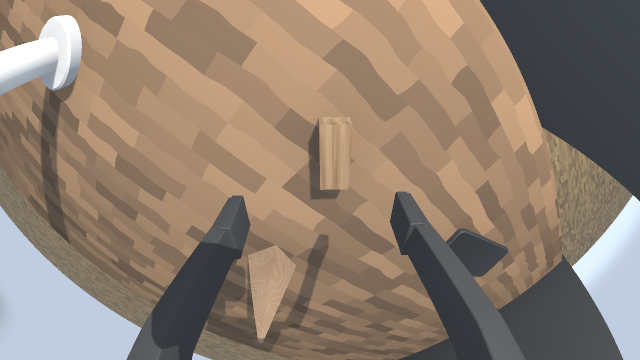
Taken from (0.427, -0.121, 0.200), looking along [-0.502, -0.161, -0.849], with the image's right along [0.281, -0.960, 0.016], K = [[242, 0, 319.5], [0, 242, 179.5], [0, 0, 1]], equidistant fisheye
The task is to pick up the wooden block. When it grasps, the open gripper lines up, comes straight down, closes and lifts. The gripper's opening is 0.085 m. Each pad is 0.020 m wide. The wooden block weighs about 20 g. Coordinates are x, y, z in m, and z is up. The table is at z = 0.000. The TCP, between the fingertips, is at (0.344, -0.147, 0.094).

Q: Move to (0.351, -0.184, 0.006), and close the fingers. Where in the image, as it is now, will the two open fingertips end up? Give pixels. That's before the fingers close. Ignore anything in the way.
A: (313, 151) and (405, 150)

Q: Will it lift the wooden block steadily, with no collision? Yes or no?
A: Yes
